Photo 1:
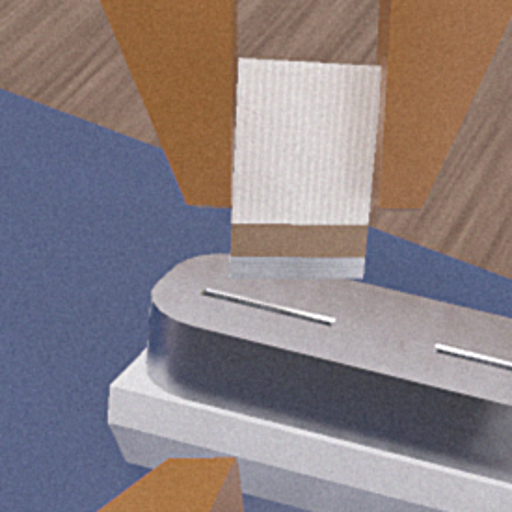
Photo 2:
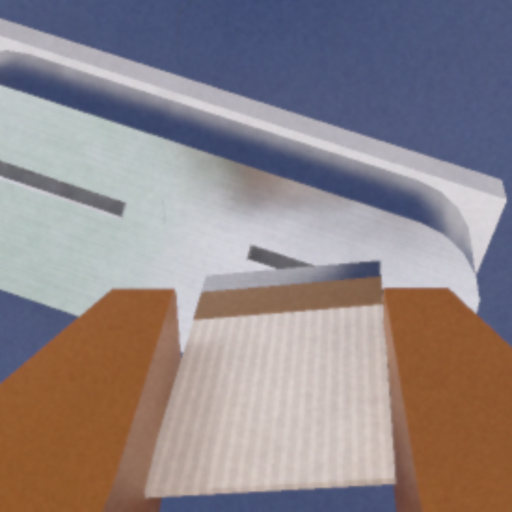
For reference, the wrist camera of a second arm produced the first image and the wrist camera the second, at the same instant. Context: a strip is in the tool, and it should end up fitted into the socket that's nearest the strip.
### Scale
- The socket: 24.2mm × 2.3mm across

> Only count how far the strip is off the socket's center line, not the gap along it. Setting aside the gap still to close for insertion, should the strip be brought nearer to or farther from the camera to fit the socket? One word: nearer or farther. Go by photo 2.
farther

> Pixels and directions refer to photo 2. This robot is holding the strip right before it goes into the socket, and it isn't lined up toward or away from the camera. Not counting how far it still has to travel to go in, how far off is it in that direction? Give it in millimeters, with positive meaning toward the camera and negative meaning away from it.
+5.5 mm

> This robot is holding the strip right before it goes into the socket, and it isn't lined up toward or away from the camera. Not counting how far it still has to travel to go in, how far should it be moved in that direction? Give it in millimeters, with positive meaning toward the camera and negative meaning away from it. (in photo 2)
-5.5 mm

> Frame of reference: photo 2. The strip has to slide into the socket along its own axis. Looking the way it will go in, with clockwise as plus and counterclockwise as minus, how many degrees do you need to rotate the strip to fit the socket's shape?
+24°

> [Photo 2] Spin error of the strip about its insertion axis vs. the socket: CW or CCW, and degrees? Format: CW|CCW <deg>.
CCW 24

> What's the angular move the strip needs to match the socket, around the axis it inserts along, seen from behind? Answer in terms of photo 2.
24 degrees clockwise

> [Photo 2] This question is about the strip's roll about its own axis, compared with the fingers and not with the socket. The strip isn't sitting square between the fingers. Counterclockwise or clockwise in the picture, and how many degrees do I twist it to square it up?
Clockwise, 7°

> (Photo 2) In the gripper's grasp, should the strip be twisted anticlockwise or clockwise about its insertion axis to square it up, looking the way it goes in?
Clockwise

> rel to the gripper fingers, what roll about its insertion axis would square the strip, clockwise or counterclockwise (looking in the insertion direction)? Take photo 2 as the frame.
clockwise

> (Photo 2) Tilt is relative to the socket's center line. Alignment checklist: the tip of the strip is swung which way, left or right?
left

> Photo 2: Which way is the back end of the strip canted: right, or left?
It's canted right.

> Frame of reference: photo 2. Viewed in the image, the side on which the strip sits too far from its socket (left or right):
Left
